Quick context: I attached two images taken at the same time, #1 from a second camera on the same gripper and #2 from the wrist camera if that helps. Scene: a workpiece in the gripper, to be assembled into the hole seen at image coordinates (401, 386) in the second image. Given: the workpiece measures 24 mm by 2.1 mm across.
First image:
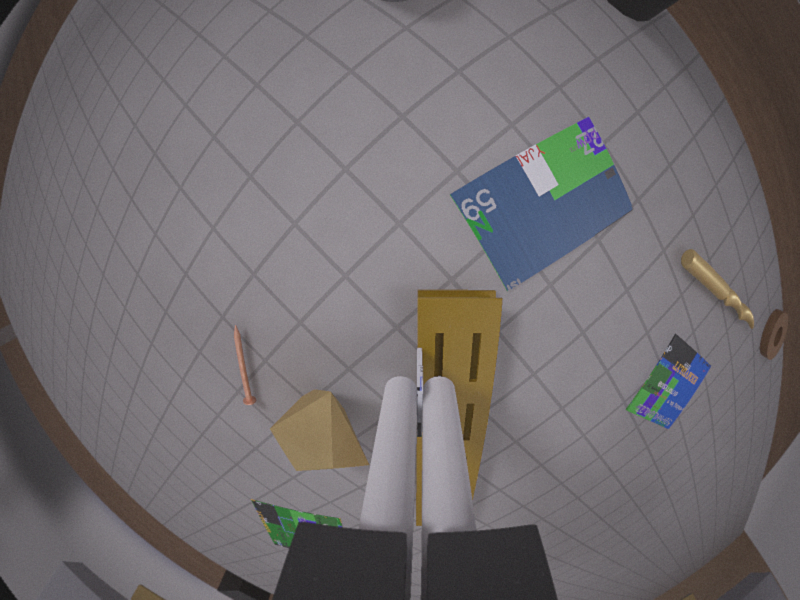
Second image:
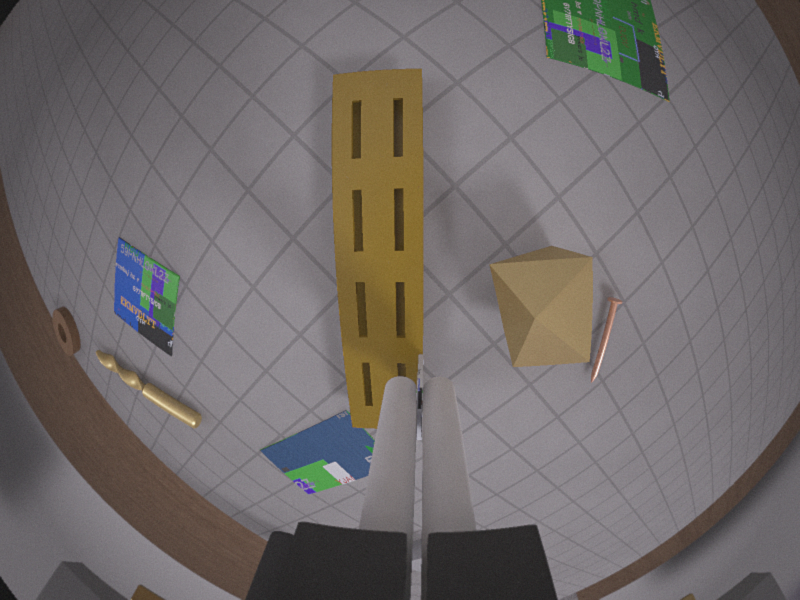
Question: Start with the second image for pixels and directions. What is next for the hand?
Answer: Tilt the workpiece's back end 3 deg to the far side, pivoting on its leading end. Shift the workpiece 8.8 mm left and 6.3 mm to the far side. Then slide it straight in.
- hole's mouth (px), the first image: [438, 358]
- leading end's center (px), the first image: [419, 370]
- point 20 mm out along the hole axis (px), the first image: [441, 381]
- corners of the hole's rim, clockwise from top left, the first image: [435, 332], [444, 332], [442, 382], [433, 382]
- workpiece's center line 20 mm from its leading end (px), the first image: [419, 396]
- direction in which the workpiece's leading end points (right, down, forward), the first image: [0.02, -0.34, 0.94]
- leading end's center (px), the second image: [420, 377]
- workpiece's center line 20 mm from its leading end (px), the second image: [419, 400]
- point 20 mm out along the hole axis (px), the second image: [399, 411]
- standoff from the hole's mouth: 0.8 mm
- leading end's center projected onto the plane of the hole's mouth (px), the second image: [420, 376]
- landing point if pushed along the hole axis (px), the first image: [419, 369]
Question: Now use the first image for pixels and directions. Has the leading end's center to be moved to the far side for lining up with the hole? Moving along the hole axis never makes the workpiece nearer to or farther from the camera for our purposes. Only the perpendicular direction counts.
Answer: no
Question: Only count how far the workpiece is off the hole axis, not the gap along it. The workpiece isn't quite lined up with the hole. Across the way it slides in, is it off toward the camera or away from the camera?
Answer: away
